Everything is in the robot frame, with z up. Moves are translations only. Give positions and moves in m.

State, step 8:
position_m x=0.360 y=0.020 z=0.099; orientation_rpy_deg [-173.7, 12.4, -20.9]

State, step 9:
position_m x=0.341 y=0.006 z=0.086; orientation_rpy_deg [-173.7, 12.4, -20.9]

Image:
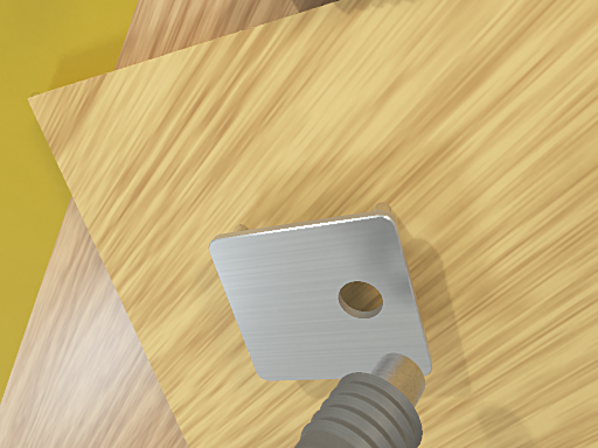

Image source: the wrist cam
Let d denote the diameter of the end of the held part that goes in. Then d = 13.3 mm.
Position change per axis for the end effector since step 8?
x=-0.019 y=-0.014 z=-0.013
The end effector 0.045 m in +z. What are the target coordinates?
x=0.341 y=0.006 z=0.131
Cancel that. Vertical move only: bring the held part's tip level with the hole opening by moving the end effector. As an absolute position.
x=0.341 y=0.006 z=0.066
